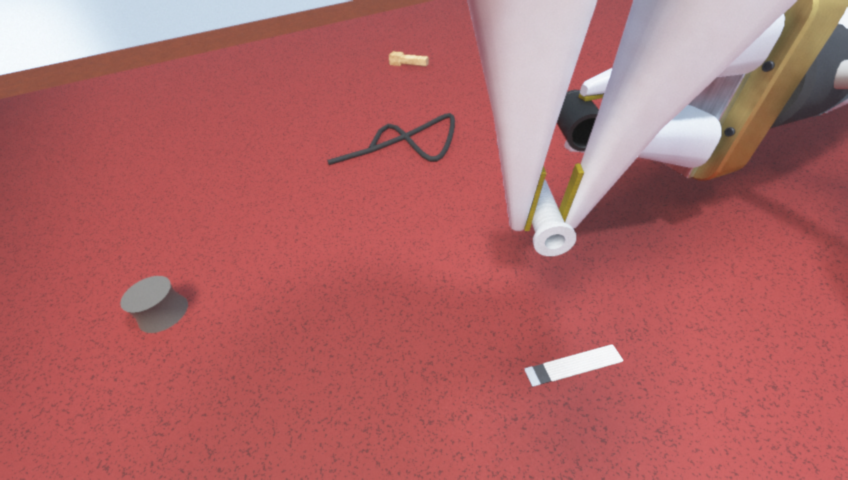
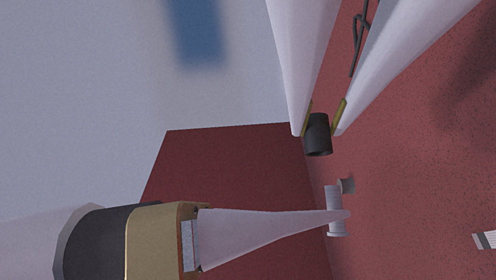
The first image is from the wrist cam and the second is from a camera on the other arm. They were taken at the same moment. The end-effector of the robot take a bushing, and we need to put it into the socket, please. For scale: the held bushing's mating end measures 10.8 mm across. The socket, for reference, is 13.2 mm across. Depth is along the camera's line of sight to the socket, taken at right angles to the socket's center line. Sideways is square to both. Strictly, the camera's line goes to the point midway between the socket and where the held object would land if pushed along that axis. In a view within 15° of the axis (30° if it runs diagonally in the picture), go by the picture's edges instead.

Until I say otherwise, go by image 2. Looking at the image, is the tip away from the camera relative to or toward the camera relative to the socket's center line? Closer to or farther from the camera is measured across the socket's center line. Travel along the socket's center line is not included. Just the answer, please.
away

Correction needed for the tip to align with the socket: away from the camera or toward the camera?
toward

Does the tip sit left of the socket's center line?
no

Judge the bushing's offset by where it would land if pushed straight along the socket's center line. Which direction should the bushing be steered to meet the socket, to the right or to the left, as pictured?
It should be steered to the left.
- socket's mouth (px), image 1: (588, 133)
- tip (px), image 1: (533, 186)
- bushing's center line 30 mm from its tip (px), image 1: (552, 235)
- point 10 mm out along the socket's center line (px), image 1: (596, 145)
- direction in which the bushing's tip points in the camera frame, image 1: [-0.02, -0.67, 0.74]
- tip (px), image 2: (332, 185)
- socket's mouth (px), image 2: (318, 153)
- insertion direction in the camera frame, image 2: [-0.03, -0.96, 0.29]
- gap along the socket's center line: 0.0184 m
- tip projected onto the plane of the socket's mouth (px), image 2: (328, 160)
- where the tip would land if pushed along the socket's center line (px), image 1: (524, 162)
